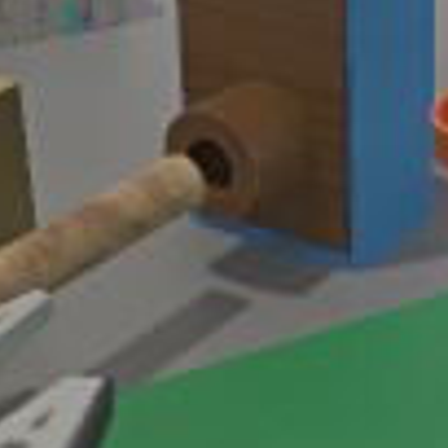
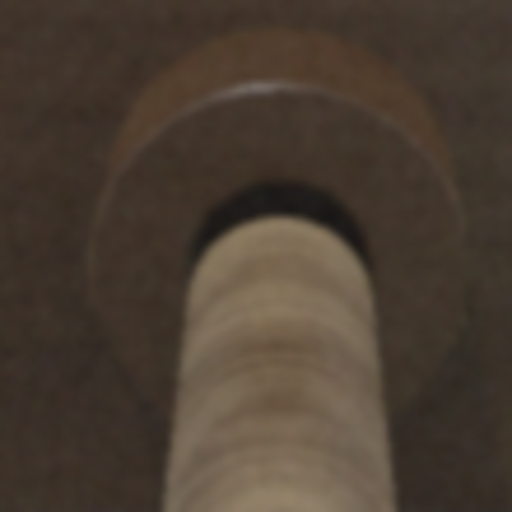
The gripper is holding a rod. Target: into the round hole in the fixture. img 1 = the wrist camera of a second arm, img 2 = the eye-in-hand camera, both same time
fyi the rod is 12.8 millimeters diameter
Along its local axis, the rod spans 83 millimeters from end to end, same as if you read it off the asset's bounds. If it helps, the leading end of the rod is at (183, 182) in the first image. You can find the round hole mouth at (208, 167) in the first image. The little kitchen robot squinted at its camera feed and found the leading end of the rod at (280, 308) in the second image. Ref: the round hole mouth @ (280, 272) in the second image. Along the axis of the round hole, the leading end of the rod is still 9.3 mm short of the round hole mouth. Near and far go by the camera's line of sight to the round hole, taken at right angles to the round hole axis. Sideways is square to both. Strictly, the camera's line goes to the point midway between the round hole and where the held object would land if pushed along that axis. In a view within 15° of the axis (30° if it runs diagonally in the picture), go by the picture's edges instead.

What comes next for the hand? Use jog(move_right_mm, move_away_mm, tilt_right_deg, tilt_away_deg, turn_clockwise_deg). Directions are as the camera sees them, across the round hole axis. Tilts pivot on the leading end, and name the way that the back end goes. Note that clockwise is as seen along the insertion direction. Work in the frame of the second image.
jog(0.0, 0.0, 0, 0, 0)
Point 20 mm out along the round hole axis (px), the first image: (151, 199)
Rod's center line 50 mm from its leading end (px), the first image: (23, 273)
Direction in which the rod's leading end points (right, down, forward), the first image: [0.56, -0.35, 0.75]
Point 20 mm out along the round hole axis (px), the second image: (280, 352)
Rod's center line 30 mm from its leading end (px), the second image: (279, 447)
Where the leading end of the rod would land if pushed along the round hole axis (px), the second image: (280, 272)
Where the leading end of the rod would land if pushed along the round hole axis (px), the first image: (209, 167)
